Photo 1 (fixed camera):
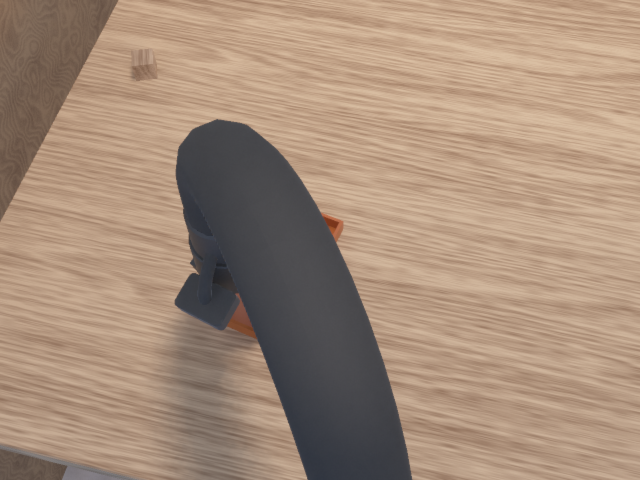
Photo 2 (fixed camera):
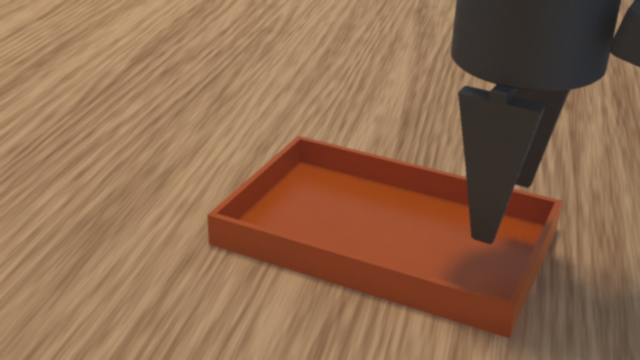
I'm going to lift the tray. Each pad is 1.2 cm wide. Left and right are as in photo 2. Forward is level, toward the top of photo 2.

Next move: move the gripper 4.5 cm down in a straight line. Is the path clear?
No
